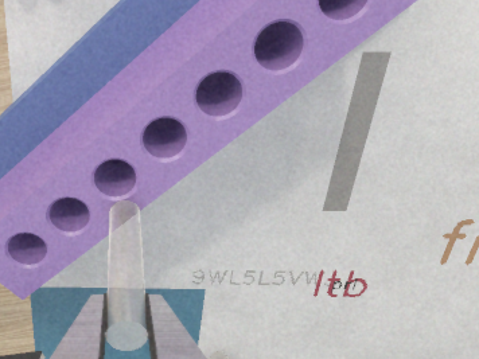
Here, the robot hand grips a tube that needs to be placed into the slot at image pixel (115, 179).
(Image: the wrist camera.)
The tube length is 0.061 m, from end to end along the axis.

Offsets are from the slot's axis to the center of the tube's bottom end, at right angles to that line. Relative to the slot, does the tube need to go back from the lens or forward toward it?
Forward toward the lens, 12.9 mm.

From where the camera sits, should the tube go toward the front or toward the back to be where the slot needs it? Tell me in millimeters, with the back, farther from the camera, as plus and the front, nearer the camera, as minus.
-12.9 mm

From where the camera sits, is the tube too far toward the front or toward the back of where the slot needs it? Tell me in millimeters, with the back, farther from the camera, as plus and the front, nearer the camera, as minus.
+12.9 mm

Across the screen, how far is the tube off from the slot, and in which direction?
3.5 mm to the right
